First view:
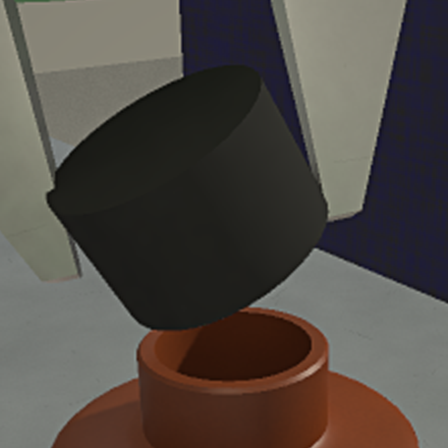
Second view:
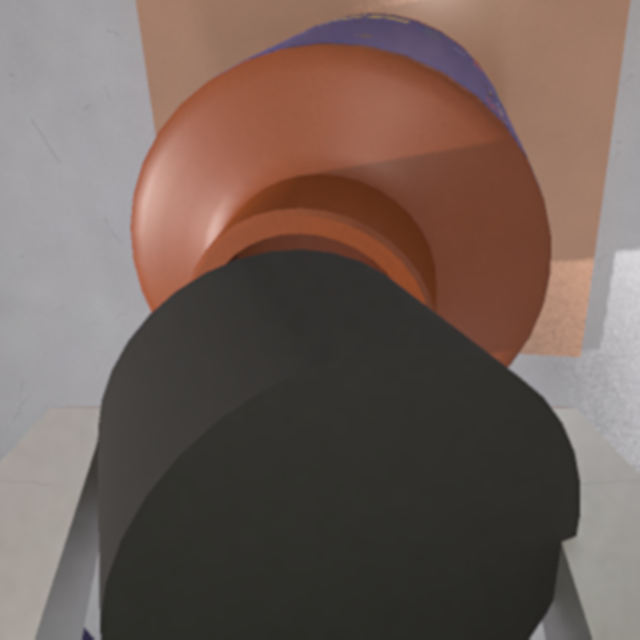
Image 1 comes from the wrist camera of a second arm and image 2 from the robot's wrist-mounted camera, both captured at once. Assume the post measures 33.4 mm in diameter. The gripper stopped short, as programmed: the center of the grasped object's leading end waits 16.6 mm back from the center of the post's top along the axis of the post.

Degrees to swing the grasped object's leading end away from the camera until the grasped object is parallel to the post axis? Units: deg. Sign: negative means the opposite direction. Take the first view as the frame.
-10
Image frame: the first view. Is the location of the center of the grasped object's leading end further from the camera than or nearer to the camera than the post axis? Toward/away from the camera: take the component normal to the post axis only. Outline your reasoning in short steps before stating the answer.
The first view: leading end at [227, 252], post at [233, 344]
The second view: leading end at [282, 416], post at [306, 330]
Let g be the gap along the axis, d the offset away from the first view's camera, and s the offset to the right in the first view
s ≈ -0.6 mm
In the first view it looks 15.3 mm out along the axis: 0.9 g + 0.44 d = 15.3
In the second view it looks 9.5 mm out along the axis: 0.54 g + 0.83 d + 0.16 s = 9.5
Solving: g = 16.6 mm, d = 0.7 mm
Final answer: Further
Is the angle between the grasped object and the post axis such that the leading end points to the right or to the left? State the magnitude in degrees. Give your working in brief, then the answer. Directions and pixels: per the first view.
Leading end at [227, 252]
20 mm back along its center line: [164, 155]
If it were straight, that would be at [222, 133]
The difference has a component of 58.8 px to the left
At about 6.44 px/mm, that's 58.8 / 6.44 = 9.1 mm
Its back end leans asin(9.1 / 20) = 27° that way, so its leading end points to the right
Final answer: Right, 27 degrees
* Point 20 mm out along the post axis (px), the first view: [230, 235]
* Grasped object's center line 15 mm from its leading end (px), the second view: [329, 506]
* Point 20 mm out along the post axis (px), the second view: [270, 430]
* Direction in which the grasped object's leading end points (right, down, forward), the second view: [-0.31, -0.29, 0.91]
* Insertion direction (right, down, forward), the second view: [0.17, -0.40, 0.90]
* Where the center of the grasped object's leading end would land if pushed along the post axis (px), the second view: [310, 336]
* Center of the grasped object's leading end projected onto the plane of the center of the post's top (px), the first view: [230, 342]
